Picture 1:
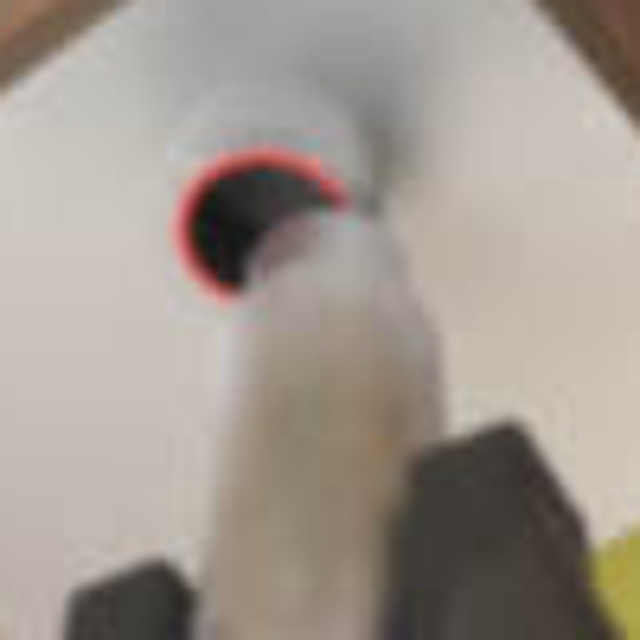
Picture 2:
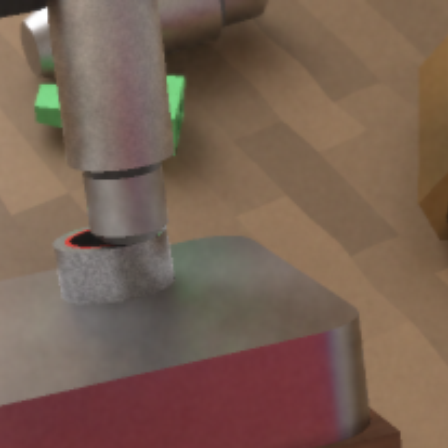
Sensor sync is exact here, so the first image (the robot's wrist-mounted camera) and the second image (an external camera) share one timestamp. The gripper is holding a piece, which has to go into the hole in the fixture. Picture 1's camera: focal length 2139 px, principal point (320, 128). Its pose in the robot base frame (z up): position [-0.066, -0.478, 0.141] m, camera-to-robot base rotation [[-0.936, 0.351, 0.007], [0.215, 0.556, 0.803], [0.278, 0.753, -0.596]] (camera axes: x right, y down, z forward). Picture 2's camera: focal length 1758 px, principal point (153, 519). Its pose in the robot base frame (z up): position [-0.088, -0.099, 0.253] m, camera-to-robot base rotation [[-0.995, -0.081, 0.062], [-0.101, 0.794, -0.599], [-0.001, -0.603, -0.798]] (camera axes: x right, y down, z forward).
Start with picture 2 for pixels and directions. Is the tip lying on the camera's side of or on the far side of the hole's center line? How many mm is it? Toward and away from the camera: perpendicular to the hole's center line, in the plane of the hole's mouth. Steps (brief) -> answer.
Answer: Picture 2: tip at (130, 236), hole at (109, 235)
Picture 1: tip at (328, 265), hole at (265, 232)
Let g be the gap along the axis, d the offset away from picture 2's camera, and s the offset to the right in picture 2
s ≈ 3.6 mm
In picture 2 it looks -0.8 mm out along the axis: 0.97 g + 0.23 d = -0.8
In picture 1 it looks 2.0 mm out along the axis: 0.5 g - 0.71 d - 0.5 s = 2.0
Solving: g = 0.4 mm, d = -5.1 mm
=> camera's side, 5.1 mm
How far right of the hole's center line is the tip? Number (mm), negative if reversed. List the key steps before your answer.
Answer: Tip at (130, 236), hole at (109, 235)
Gap along the axis ≈ 0.4 mm
Pushed straight in, it lands at (130, 238)
Its miss has a component of 20.4 px right
Scale that way ≈ 5.72 px/mm
Offset = 20.4 / 5.72 = 3.6 mm
=> 3.6
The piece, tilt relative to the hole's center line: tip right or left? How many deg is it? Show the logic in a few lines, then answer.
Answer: Tip at (130, 236)
30 mm back along its center line: (109, 62)
If it were straight, that would be at (102, 61)
The difference has a component of 6.4 px right
At about 6.0 px/mm, that's 6.4 / 6.0 = 1.1 mm
Its rear end leans asin(1.1 / 30) = 2° that way, so its tip points left
=> left, 2°
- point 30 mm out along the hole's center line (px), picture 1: (236, 430)
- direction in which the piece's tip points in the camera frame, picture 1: [0.00, -0.47, 0.88]
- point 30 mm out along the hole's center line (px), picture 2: (81, 63)
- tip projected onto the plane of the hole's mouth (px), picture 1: (328, 262)
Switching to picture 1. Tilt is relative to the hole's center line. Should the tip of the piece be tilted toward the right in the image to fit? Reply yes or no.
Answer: yes
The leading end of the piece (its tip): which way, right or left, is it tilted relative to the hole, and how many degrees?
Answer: Left, 3°
